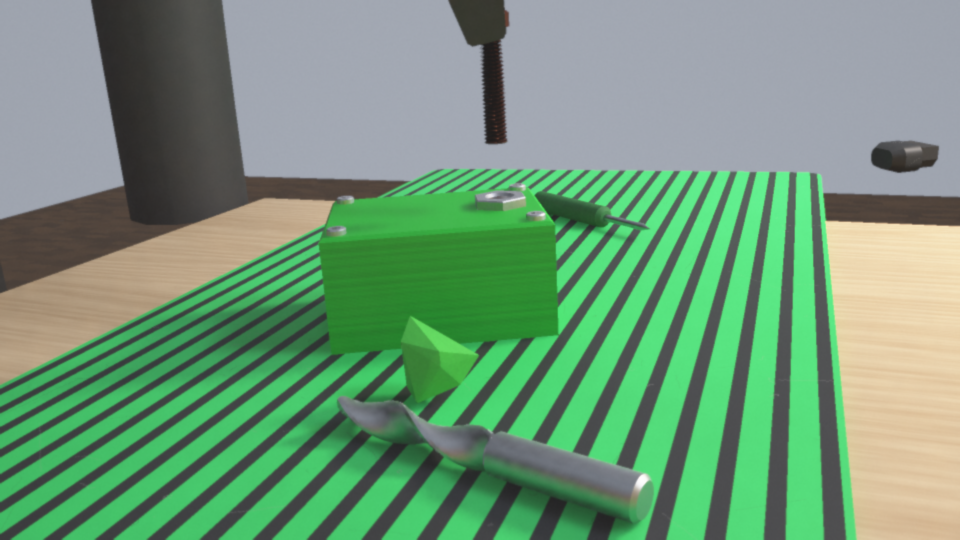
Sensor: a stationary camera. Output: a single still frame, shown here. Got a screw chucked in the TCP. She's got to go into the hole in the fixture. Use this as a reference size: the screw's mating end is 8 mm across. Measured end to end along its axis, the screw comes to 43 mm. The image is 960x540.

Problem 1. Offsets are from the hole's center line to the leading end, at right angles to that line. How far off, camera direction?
11.1 mm too close to the camera.
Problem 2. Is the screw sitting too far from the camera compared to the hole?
No
